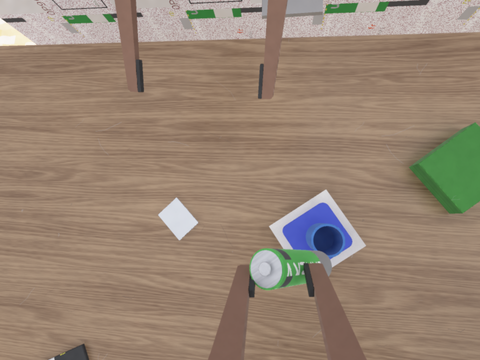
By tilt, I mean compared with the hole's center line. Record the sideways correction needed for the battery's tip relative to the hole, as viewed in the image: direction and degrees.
Left, 28°
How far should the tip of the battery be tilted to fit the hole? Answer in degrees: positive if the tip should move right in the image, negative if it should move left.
-28°
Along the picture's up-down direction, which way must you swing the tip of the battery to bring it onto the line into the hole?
Upward
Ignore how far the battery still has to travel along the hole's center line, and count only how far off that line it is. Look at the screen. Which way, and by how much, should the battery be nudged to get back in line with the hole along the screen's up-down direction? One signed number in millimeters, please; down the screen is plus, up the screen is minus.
-14.3 mm
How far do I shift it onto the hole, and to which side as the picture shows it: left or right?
10.0 mm to the right
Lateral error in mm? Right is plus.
-10.0 mm
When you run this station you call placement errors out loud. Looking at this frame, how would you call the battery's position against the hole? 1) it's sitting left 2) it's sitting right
1
